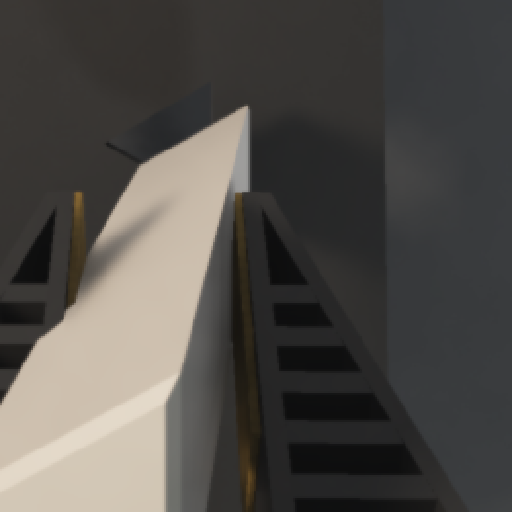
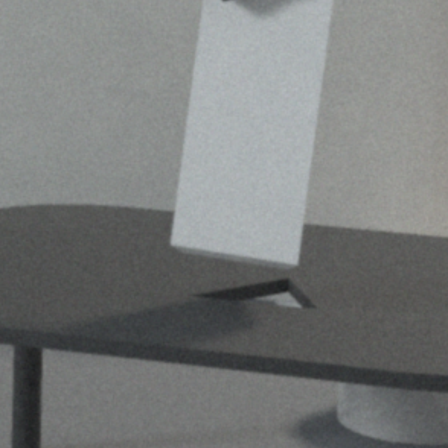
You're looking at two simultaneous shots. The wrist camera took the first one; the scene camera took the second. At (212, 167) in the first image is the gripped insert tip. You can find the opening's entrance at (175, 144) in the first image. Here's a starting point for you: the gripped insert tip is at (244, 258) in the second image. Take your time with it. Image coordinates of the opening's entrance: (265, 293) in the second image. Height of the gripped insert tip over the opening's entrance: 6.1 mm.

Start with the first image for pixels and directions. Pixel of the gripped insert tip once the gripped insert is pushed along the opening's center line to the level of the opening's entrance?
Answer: (210, 154)

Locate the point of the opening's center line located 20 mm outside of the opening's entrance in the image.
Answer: (178, 188)

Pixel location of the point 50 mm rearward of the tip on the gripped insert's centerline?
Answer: (172, 290)

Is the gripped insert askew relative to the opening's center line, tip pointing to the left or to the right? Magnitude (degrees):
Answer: right, 7°

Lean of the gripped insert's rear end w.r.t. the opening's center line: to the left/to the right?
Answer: left

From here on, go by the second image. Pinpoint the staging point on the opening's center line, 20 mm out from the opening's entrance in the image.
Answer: (270, 156)

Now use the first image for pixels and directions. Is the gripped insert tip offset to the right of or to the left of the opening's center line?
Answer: right

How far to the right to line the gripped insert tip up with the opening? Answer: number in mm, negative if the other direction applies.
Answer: -5.1

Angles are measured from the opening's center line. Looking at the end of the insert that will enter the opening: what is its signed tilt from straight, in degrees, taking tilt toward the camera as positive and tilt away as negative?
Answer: -4°

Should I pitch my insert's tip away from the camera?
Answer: No.

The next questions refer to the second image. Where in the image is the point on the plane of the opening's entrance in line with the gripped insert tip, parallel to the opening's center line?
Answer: (243, 301)

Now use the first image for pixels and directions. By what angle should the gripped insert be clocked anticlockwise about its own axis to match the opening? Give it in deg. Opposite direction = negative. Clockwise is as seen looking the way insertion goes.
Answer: 0

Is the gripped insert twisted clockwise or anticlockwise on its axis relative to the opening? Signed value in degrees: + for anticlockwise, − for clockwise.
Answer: 0

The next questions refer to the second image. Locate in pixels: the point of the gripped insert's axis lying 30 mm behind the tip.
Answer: (273, 46)

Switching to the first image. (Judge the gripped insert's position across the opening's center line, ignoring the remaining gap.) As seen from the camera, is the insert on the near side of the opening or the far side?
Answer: far

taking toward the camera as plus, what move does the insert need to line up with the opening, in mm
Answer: +2.1 mm

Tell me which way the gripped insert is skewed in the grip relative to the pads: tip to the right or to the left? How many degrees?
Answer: right, 7°
